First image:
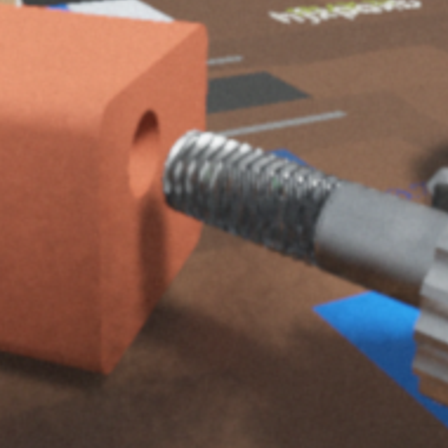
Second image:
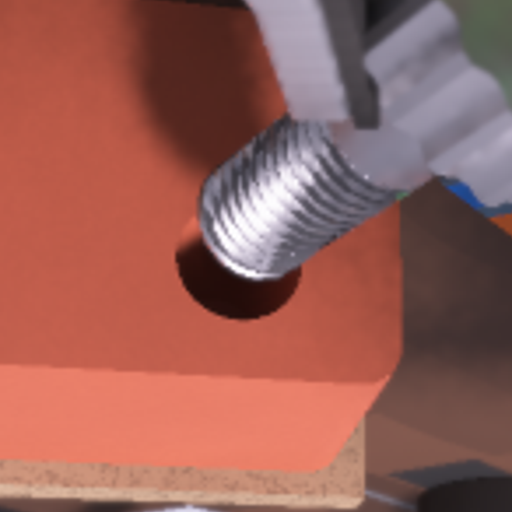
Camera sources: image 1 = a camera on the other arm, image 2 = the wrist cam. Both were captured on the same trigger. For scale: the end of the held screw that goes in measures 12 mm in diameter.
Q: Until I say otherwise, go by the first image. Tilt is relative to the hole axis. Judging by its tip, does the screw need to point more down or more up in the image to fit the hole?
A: down
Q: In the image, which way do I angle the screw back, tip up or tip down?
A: Tip down
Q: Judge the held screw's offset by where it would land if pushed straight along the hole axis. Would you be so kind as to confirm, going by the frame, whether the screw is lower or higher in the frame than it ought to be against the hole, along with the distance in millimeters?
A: Lower, 1.5 mm
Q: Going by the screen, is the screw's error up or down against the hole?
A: The error is down on the screen.
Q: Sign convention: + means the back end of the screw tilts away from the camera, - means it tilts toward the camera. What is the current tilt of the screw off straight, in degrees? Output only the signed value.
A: -19
